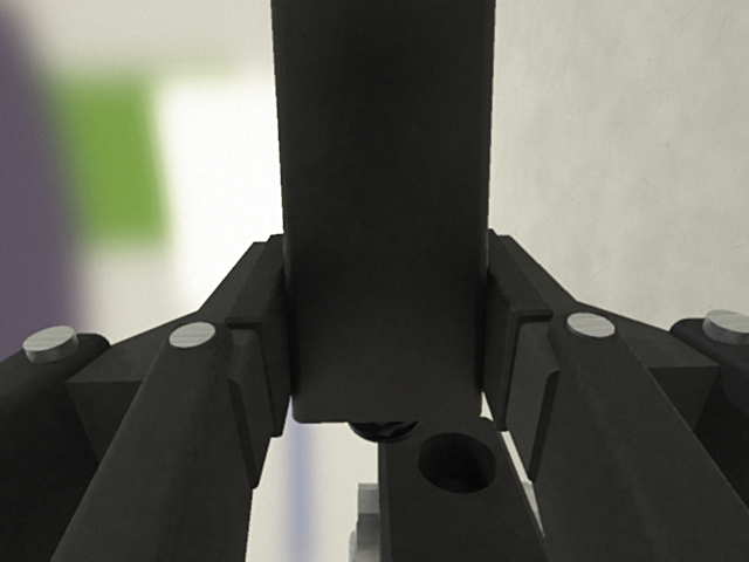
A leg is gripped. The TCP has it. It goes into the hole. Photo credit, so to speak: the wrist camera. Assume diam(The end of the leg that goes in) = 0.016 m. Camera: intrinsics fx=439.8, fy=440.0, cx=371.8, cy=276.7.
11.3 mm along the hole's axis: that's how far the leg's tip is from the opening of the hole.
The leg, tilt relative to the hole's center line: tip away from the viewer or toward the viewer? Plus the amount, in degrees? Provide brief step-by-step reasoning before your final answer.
Tip at (384, 415)
50 mm back along its center line: (381, 165)
If it were straight, that would be at (382, 160)
The difference has a component of 4.7 px toward the viewer
At about 1.12 px/mm, that's 4.7 / 1.12 = 4.2 mm
Its rear end leans asin(4.2 / 50) = 5° that way, so its tip points away from the viewer
Final answer: Away, 5°
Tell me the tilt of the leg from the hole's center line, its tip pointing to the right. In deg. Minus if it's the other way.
0
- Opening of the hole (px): (456, 460)
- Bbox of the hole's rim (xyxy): [416, 432, 497, 493]
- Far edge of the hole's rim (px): (454, 432)
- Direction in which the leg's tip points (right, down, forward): [0.02, 0.89, 0.45]
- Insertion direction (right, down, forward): [0.02, 0.93, 0.38]
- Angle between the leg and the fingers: 90°
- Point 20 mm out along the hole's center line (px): (462, 380)
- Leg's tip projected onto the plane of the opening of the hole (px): (384, 458)
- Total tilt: 5°
